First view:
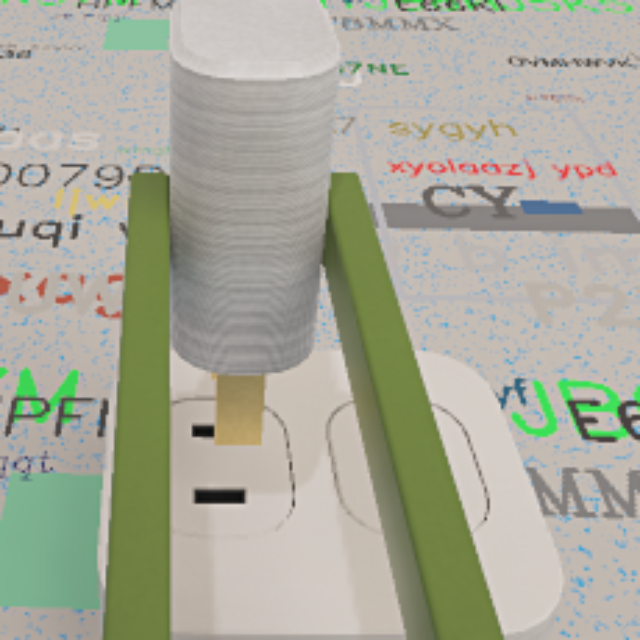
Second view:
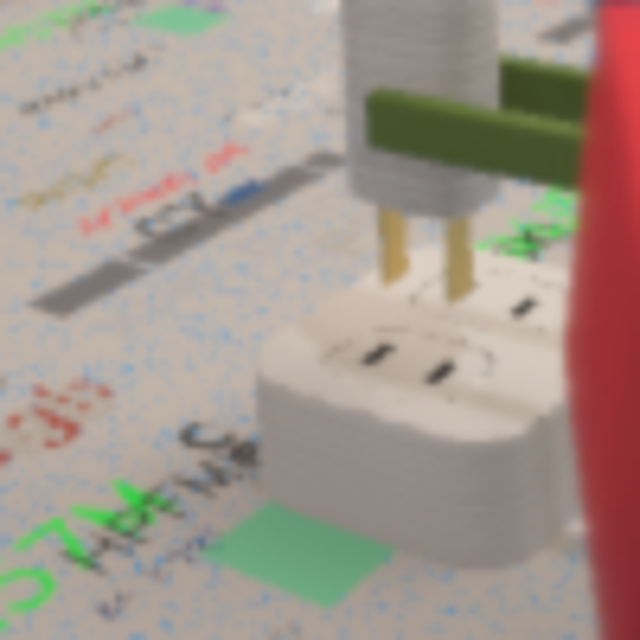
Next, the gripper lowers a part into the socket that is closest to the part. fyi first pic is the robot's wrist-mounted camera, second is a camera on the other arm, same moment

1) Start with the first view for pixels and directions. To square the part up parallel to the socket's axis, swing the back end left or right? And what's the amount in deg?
0°
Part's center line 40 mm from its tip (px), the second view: [420, 62]
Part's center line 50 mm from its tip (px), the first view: [249, 95]
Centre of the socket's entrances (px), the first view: [218, 462]
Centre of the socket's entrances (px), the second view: [409, 363]
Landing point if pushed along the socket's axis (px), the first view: [232, 476]
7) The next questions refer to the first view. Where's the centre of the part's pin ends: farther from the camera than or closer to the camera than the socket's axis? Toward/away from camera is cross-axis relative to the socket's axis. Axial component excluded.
Closer
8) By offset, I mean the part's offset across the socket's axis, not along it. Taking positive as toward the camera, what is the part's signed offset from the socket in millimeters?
+2.6 mm
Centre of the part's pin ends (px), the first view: [235, 409]
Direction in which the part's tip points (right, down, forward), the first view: [0.00, 0.87, 0.49]
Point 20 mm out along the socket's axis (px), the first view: [221, 361]
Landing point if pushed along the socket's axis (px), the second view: [428, 362]
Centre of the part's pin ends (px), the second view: [426, 289]
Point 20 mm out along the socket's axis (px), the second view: [405, 253]
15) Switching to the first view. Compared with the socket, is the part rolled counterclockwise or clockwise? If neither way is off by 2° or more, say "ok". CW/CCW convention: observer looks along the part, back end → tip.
ok
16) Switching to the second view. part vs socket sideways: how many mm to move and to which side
3.3 mm, left
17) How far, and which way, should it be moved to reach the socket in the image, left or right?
3.3 mm left
